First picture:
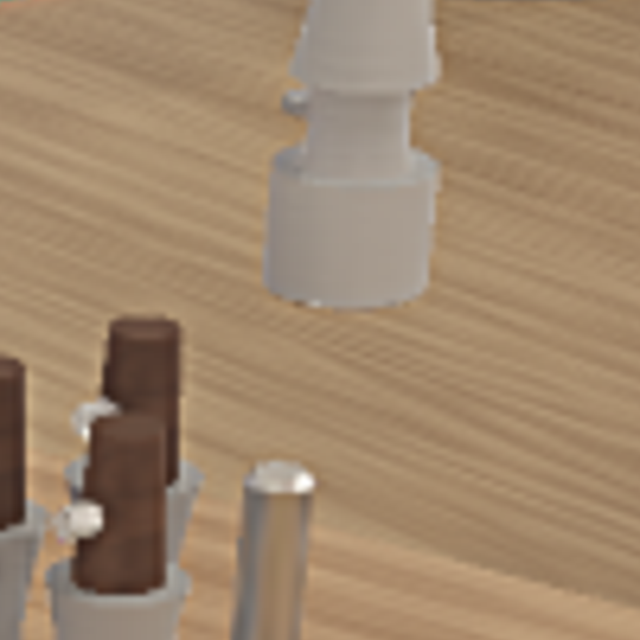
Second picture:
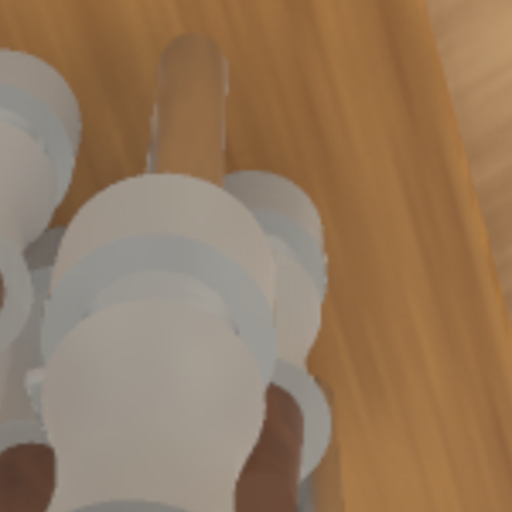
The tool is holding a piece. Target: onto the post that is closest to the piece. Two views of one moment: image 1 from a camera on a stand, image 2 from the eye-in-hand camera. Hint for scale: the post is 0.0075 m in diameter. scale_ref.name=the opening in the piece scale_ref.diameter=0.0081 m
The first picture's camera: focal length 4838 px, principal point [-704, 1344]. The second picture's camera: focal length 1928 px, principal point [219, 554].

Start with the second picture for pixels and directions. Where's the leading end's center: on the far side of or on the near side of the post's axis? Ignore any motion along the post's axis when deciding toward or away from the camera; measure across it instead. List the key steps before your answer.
The second picture: leading end at [165, 277], post at [178, 249]
The first picture: leading end at [343, 284], post at [280, 470]
Let g be the gap along the axis, d the offset away from the second picture's camera, and s the offset to the right in the second picture
s ≈ -0.9 mm
In the second picture it looks 2.2 mm out along the axis: 0.37 g + 0.93 d + 0.01 s = 2.2
In the first picture it looks 19.3 mm out along the axis: 0.94 g - 0.12 d - 0.32 s = 19.3
Solving: g = 19.5 mm, d = -5.4 mm
So: near side
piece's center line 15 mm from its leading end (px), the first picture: [357, 141]
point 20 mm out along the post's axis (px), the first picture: [297, 286]
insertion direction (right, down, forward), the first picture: [0.02, 0.86, 0.51]
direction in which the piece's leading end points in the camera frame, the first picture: [0.02, 0.86, 0.51]
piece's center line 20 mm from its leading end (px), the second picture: [154, 389]
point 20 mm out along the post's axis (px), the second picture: [170, 344]
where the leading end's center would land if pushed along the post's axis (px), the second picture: [173, 190]
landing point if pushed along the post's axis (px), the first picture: [326, 464]
